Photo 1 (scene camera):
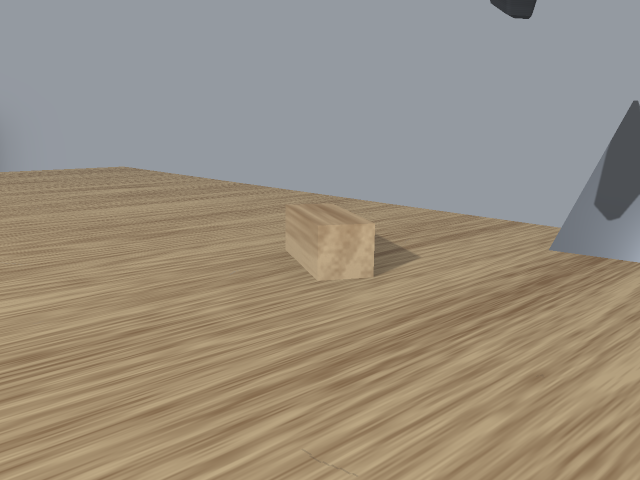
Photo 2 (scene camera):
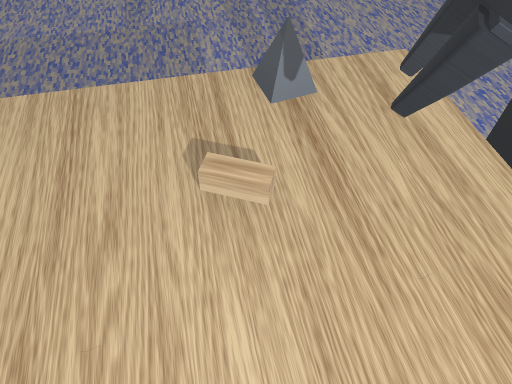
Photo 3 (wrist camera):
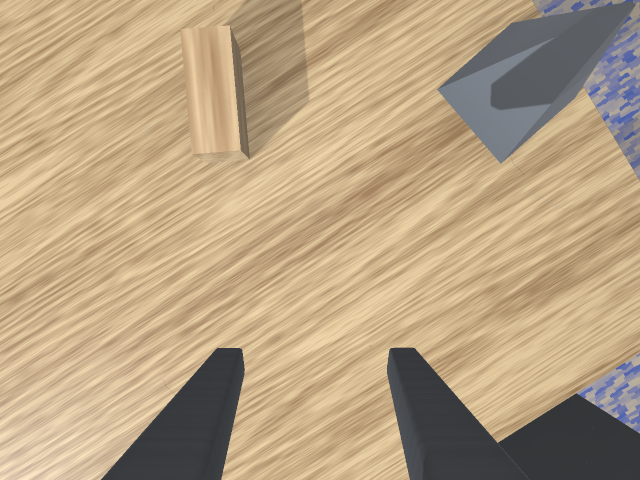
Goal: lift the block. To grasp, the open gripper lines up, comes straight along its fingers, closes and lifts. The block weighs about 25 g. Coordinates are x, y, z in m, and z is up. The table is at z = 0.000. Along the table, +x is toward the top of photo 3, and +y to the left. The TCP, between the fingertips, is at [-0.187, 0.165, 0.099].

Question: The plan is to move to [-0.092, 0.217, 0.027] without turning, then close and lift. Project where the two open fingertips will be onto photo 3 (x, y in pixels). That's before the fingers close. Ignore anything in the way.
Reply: [169, 125] and [258, 125]

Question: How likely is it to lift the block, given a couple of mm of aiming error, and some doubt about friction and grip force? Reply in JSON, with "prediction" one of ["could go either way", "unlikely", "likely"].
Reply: {"prediction": "could go either way"}

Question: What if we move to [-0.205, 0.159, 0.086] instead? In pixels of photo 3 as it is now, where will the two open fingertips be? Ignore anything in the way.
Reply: [268, 395] and [396, 394]

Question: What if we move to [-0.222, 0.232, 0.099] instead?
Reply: [32, 468] and [177, 467]
